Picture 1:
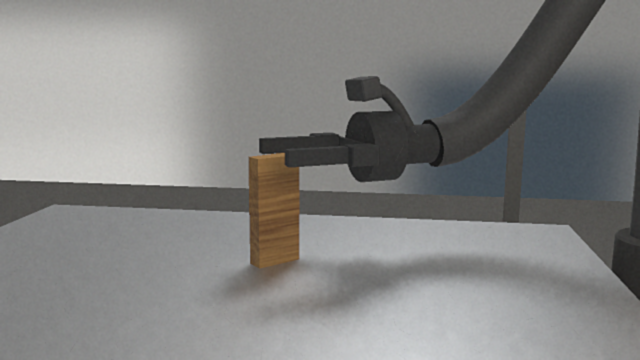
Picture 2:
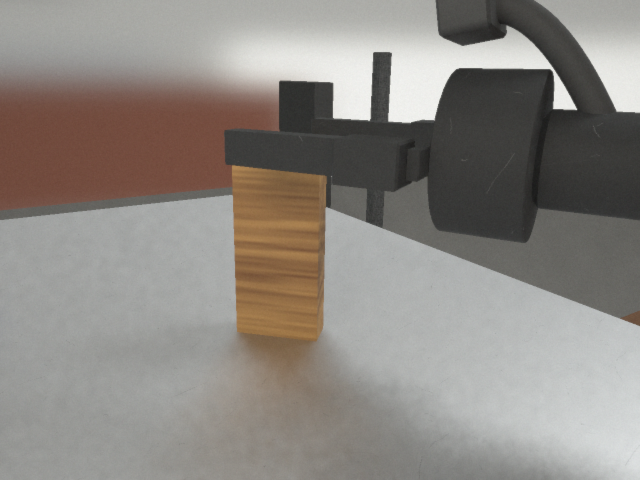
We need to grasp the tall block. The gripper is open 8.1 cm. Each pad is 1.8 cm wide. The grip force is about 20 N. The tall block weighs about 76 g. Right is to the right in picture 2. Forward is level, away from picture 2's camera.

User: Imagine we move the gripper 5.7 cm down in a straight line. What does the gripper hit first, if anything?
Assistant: Nothing
